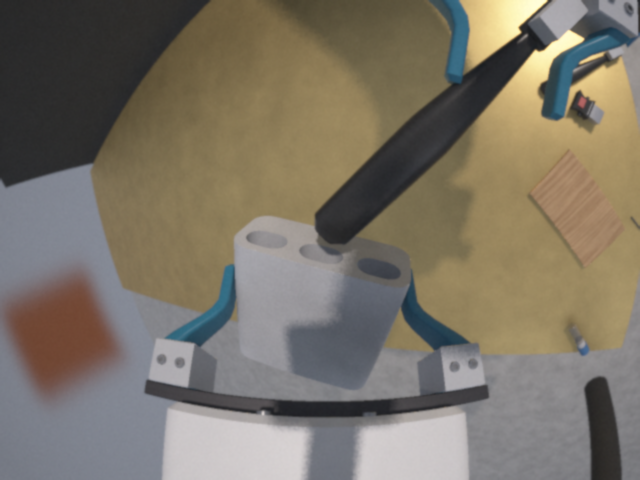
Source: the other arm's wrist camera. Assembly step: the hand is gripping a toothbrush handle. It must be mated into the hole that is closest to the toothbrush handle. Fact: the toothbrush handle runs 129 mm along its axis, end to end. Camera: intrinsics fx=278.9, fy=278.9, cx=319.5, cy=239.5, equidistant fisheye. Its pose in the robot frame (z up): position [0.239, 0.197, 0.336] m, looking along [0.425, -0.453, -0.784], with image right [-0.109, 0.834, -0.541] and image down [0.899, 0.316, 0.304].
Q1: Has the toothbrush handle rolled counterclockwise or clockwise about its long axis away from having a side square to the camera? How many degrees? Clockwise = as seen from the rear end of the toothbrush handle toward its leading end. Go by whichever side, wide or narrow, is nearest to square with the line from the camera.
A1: 8° counterclockwise
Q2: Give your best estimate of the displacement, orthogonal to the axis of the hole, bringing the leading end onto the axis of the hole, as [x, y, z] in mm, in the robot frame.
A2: [0.0, 0.0, 0.0]
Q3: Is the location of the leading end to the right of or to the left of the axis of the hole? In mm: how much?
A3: 0.0 mm
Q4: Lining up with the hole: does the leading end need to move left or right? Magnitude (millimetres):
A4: 0.0 mm
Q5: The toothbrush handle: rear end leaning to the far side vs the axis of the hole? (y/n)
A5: No
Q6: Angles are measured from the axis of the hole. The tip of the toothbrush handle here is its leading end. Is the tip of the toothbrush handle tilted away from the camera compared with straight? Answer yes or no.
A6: yes
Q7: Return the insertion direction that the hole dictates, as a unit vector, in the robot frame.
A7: [1.00, -0.06, -0.04]
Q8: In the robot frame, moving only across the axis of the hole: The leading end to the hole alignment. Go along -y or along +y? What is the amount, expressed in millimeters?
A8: 0.0 mm
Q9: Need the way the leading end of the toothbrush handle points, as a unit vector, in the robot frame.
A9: [0.82, -0.56, 0.16]
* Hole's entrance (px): (321, 253)
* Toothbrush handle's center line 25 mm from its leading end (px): (372, 188)
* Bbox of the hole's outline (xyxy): [299, 243, 343, 264]
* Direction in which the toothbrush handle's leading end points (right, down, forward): [-0.64, 0.61, 0.47]
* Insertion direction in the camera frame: [-0.14, 0.87, 0.48]
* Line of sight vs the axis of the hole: 59°
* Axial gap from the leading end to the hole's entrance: 8.4 mm
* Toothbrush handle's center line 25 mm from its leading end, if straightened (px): (335, 169)
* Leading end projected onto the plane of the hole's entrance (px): (321, 253)
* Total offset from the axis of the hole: 0.0 mm
